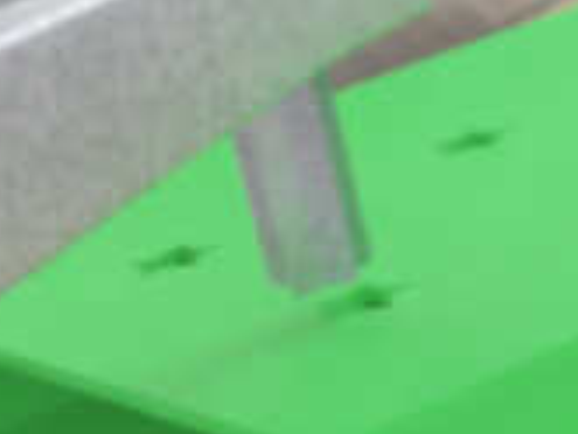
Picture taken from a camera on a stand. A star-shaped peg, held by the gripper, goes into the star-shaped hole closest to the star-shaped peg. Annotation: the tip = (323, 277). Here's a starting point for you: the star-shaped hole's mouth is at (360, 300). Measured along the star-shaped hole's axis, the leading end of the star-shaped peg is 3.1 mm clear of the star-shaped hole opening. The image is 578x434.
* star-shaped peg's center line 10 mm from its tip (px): (296, 169)
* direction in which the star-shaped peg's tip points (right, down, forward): [0.20, 0.94, 0.27]
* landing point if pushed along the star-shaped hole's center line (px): (332, 311)
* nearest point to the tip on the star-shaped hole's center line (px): (351, 266)
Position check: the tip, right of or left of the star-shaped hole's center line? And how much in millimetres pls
2.6 mm left
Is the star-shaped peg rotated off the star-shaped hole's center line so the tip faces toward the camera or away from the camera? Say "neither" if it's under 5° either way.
neither
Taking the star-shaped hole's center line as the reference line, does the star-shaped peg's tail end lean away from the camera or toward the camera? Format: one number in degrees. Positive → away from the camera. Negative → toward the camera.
-2
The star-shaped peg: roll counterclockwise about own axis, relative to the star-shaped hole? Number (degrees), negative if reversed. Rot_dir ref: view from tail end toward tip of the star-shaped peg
10
